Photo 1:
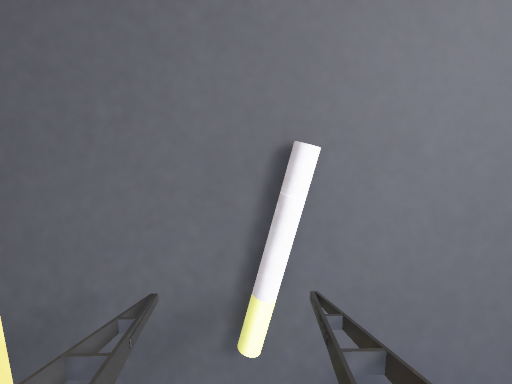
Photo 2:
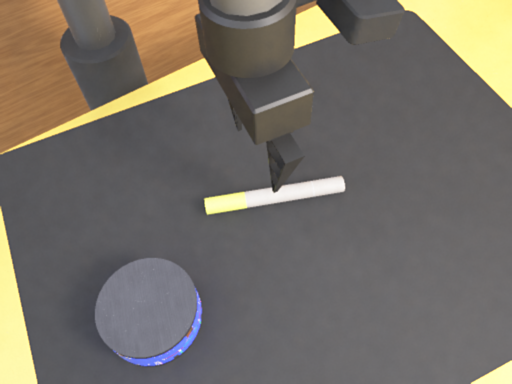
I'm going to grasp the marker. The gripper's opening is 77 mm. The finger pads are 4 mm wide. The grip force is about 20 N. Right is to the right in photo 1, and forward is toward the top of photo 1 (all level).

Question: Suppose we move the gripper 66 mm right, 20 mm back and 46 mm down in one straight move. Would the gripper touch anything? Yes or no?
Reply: Yes

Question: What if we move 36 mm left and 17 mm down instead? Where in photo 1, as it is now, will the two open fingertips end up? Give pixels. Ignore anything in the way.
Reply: [104, 281] and [240, 279]

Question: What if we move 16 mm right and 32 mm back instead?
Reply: [192, 352] and [337, 350]

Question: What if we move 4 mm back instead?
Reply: [158, 303] and [309, 301]
